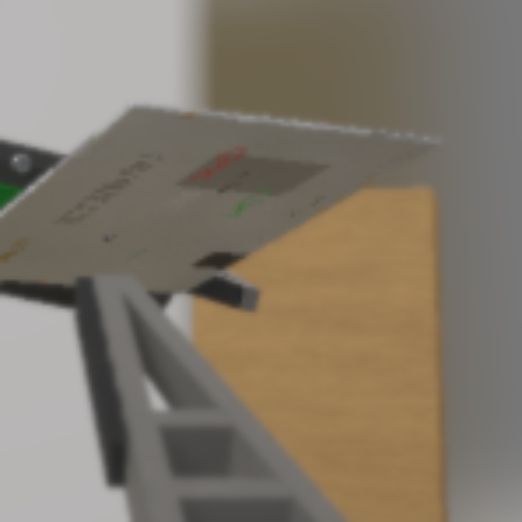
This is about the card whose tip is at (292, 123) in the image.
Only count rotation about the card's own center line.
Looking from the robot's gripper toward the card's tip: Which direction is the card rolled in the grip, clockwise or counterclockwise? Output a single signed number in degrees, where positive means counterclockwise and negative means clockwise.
-7
